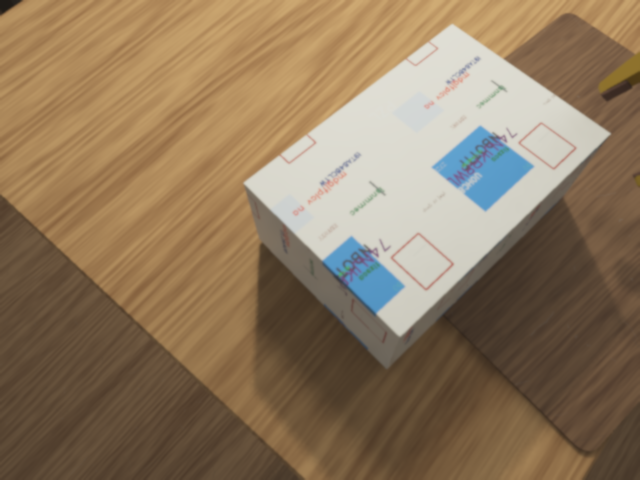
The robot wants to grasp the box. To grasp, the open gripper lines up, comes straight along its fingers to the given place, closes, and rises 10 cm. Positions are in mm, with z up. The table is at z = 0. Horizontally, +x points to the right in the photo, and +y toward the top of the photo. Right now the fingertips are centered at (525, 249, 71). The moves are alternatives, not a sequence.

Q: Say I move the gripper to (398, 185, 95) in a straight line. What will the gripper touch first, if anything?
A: The box

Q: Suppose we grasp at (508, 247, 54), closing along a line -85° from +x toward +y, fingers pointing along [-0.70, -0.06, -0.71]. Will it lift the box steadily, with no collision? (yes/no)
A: no
